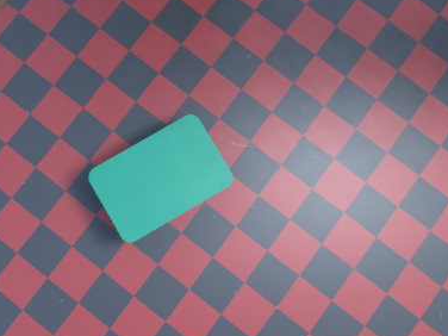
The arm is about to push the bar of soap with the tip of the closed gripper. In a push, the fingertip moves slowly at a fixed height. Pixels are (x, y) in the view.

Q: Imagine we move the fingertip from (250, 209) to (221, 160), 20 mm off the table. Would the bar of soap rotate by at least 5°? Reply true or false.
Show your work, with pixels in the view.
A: In the view, it goes mostly up.
The center of mass is at (158, 178).
The push's line passes right of the center of mass.
Pushing up, right of the center of mass, turns it counterclockwise.
Answer: true
